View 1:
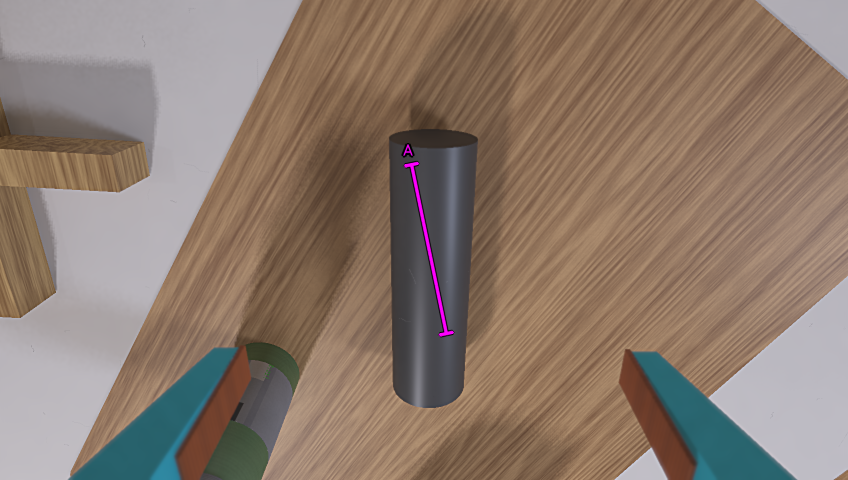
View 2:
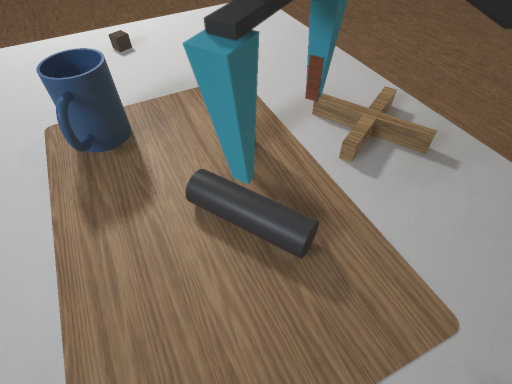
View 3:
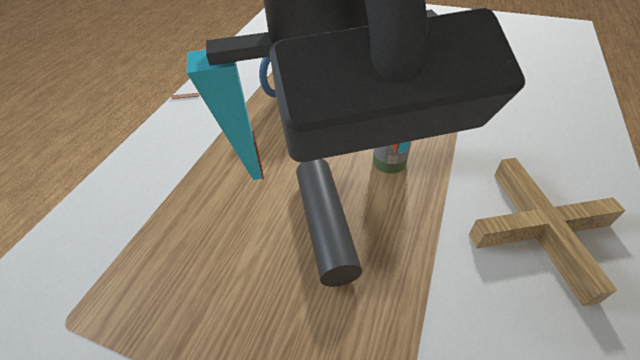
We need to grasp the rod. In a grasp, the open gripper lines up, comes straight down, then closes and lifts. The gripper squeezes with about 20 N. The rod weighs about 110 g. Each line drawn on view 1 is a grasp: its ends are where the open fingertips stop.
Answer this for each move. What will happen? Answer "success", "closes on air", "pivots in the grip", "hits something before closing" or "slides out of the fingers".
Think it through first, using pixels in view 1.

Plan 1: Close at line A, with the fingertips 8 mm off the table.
Open fingertips: (411, 164) and (446, 333)
Way in: a finger hits the rod at (437, 370).
Answer: hits something before closing
